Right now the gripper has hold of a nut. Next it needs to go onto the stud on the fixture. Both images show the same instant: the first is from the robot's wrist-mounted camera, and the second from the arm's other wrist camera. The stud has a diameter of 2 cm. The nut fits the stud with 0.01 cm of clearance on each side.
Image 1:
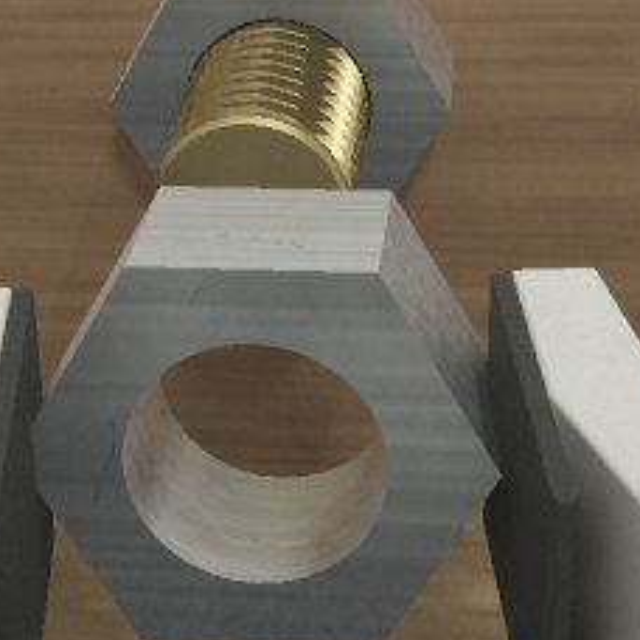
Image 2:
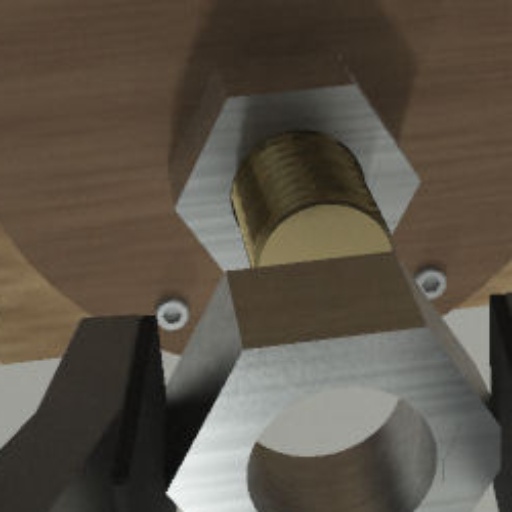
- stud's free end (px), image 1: x=249, y=211
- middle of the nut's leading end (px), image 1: x=278, y=369
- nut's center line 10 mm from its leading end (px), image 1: x=265, y=424
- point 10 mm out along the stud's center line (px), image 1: x=237, y=257
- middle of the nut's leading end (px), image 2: x=317, y=383
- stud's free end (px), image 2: x=326, y=268
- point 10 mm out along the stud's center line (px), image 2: x=338, y=300
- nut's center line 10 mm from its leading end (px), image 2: x=331, y=432
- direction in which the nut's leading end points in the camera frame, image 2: [-0.15, -0.50, 0.85]
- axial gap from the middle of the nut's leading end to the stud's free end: 30.8 mm
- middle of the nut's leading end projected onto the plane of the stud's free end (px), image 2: x=282, y=272
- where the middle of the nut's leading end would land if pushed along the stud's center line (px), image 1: x=311, y=214
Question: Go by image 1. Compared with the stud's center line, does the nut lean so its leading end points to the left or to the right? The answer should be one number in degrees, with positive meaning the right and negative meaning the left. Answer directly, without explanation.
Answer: 1.1
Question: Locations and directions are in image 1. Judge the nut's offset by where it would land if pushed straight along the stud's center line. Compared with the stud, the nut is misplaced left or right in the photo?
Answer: Right
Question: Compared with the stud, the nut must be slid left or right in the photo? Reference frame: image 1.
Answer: Left
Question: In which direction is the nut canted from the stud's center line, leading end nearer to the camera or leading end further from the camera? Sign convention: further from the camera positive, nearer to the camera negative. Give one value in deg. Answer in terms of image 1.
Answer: 3.4
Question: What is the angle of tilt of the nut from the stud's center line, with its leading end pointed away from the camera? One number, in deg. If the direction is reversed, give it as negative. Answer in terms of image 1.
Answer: 3.4
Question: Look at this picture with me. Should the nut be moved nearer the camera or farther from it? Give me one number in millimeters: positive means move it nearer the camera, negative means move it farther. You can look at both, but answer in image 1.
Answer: -1.3 mm
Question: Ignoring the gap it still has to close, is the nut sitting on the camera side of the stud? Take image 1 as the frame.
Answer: Yes
